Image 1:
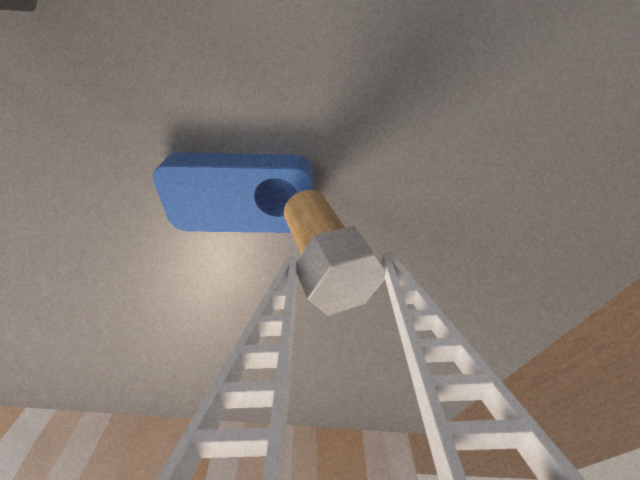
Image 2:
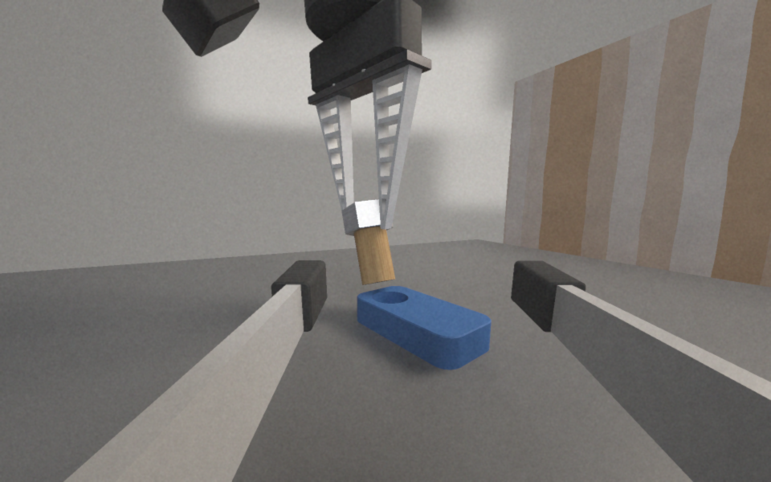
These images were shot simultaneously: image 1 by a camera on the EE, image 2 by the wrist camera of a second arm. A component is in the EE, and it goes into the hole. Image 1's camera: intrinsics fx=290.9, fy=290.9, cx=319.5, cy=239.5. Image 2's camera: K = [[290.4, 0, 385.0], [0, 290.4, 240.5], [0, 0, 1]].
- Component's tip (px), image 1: (305, 209)
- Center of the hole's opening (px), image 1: (276, 198)
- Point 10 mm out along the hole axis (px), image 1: (274, 207)
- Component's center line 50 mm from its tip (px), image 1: (340, 270)
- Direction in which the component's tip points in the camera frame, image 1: [-0.35, -0.63, 0.69]
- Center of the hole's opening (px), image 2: (390, 297)
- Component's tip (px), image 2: (378, 282)
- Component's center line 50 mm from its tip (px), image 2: (367, 219)
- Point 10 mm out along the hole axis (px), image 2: (390, 283)
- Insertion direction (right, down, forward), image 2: [-0.01, 0.99, 0.14]
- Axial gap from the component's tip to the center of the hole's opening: 6.6 mm
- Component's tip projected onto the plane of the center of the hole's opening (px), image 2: (378, 290)
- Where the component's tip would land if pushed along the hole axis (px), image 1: (305, 203)

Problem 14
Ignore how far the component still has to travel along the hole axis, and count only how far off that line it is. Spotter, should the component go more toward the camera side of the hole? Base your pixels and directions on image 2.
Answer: Yes

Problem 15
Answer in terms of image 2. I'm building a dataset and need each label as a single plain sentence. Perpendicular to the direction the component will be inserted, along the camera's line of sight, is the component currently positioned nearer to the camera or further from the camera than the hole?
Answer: It is positioned further from the camera.

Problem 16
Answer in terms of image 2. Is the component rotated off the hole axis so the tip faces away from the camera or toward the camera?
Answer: Toward

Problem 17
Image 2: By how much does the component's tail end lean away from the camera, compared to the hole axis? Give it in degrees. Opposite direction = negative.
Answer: 17

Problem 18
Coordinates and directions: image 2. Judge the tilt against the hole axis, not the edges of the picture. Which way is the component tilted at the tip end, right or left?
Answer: Right
